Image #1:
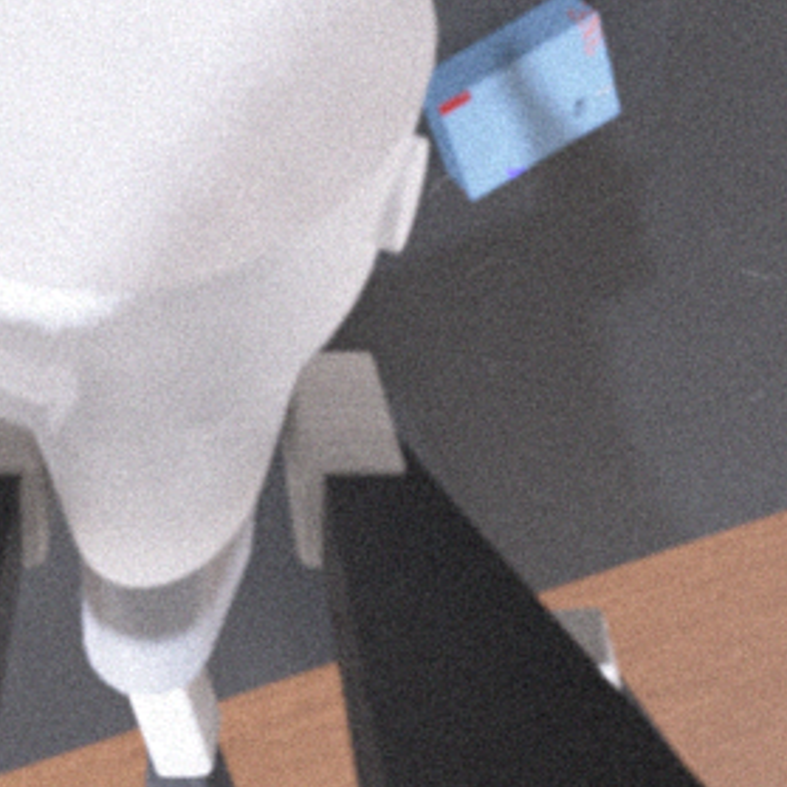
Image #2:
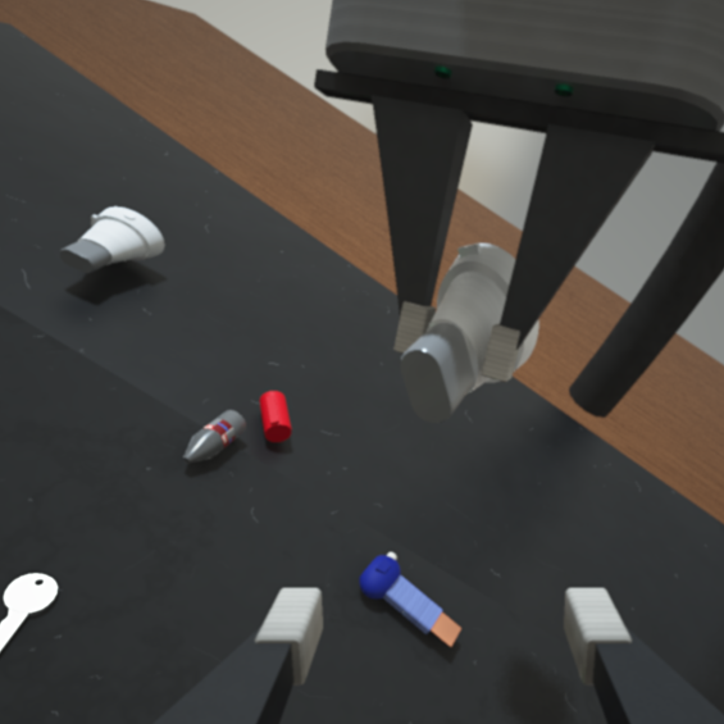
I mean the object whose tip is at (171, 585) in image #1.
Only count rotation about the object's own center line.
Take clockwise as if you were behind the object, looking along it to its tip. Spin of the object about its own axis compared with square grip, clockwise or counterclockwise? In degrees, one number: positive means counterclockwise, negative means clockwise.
-24
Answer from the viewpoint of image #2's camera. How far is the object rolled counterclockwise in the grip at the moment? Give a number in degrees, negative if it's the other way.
24
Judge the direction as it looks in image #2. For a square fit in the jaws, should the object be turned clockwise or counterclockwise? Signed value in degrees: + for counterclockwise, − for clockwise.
-24
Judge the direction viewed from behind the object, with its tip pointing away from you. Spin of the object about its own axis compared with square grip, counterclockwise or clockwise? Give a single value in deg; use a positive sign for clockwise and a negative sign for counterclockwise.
24
